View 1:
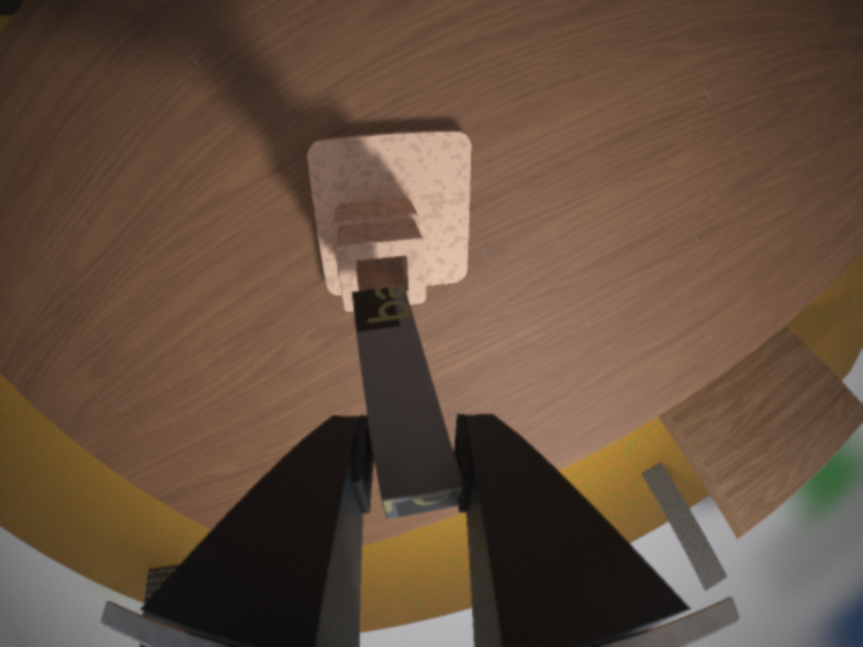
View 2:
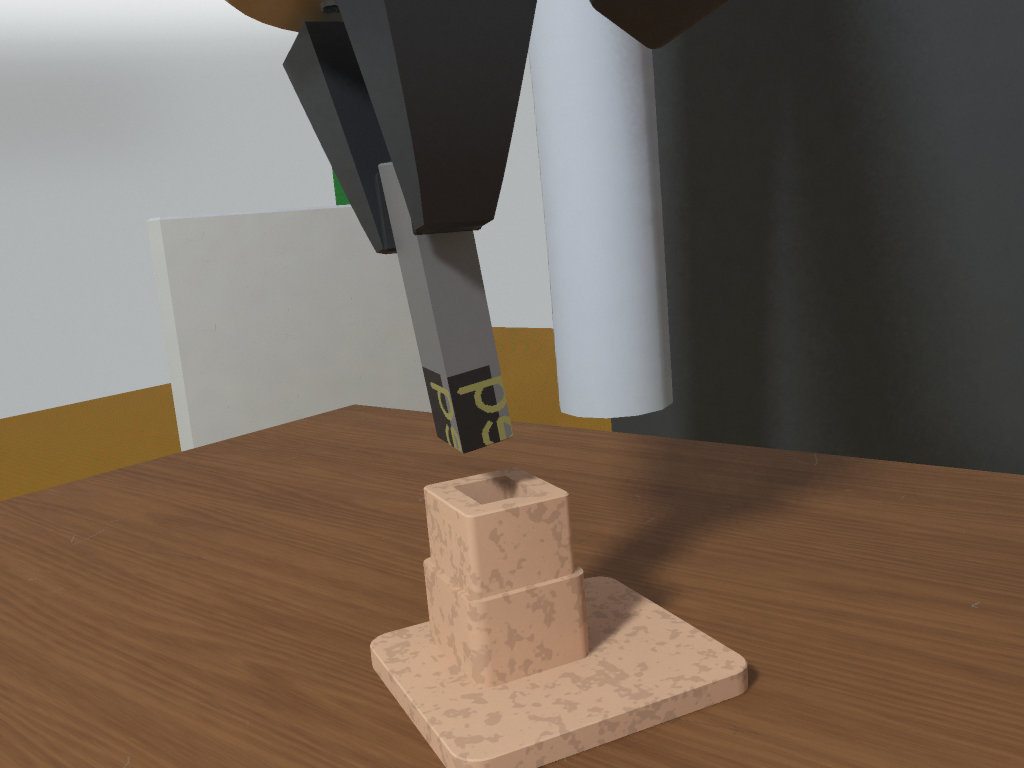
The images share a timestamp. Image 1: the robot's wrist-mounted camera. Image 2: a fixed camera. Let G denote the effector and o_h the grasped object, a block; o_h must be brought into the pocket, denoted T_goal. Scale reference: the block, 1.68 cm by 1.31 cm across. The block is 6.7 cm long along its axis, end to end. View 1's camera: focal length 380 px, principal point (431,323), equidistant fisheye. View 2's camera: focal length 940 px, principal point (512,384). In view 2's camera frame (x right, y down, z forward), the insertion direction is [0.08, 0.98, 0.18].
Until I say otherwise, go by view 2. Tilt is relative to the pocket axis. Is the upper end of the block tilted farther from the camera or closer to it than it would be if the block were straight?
closer
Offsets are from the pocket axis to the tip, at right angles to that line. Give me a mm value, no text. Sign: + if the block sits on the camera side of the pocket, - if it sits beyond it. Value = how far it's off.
-1
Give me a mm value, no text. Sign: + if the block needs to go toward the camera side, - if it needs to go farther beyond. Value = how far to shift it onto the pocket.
1
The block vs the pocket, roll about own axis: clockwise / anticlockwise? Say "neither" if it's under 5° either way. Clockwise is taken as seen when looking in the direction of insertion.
neither
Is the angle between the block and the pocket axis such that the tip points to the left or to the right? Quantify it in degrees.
right, 6°
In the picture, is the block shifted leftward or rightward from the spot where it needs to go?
It's shifted leftward.
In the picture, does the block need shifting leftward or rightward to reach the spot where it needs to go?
It needs shifting rightward.
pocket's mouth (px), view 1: (382,276)
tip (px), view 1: (379,303)
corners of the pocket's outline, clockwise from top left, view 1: (354,260), (407,255), (409,291), (358,296)
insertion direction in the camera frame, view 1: [-0.19, -0.58, 0.80]
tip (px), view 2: (474,438)
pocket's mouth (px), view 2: (493,489)
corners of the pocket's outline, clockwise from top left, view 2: (452,486), (505,475), (537,492), (481,504)
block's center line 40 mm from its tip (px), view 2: (441,275)
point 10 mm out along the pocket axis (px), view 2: (490,449)
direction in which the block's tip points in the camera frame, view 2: [0.18, 0.95, 0.27]
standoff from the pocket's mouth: 13 mm
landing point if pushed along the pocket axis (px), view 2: (479,489)
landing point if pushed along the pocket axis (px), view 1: (376,284)
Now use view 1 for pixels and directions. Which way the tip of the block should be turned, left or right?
It should be turned to the right.
